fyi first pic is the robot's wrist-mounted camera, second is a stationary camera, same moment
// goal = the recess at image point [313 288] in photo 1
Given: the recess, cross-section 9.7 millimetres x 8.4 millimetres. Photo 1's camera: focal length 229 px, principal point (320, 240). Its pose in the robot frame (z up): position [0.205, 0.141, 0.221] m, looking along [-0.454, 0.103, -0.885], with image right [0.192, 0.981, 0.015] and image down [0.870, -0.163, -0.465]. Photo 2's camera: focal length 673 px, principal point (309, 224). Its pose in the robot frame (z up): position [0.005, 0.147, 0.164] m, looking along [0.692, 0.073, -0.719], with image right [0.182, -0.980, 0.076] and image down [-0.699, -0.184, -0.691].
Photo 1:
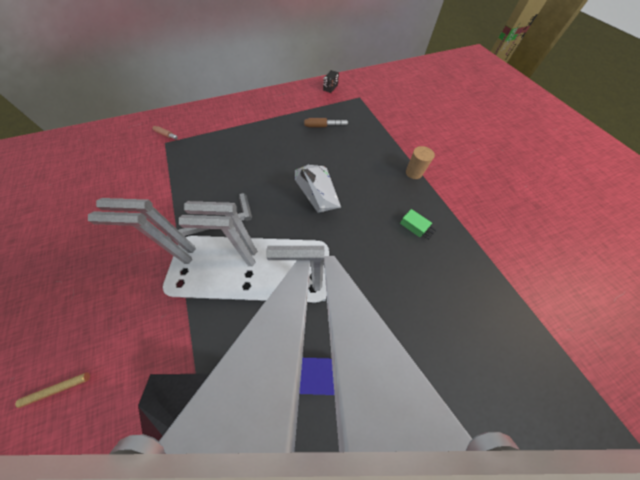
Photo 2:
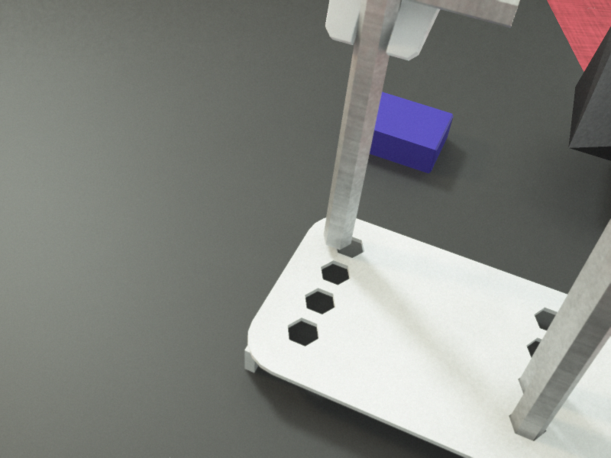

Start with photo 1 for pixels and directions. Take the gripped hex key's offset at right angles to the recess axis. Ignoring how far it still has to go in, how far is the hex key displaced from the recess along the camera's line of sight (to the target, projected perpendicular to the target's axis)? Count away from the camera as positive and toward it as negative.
+1.1 mm
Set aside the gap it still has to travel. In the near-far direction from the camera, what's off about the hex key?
It's too far from the camera.
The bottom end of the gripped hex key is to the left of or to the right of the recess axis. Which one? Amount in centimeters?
right, 0.41 cm
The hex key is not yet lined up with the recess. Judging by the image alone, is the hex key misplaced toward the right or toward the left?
Toward the right
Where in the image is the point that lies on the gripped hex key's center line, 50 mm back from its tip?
(317, 270)
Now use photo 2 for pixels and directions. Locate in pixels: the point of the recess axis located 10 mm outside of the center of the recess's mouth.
(353, 223)
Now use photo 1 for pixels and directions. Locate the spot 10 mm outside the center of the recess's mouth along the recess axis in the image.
(313, 285)
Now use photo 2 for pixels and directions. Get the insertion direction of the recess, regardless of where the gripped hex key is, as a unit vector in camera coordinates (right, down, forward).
[-0.08, 0.69, 0.72]
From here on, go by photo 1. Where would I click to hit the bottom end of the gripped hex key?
(317, 286)
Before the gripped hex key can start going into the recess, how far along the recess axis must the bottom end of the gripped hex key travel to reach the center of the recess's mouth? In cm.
0.19 cm
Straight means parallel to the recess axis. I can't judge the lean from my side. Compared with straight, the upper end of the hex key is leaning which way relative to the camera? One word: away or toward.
toward
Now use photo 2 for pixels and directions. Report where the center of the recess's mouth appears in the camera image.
(349, 246)
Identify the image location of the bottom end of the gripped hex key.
(336, 240)
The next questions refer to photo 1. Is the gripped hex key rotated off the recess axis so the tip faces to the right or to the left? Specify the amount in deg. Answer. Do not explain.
right, 1°
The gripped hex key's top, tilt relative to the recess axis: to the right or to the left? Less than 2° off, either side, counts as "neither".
neither
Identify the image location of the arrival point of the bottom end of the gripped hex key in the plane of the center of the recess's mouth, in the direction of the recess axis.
(317, 287)
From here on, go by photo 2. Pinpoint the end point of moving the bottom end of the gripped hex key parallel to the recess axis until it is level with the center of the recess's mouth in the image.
(336, 244)
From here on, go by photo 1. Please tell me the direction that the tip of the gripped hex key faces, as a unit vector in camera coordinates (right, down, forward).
[-0.01, 0.43, 0.90]
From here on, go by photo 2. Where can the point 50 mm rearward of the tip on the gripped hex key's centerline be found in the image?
(361, 103)
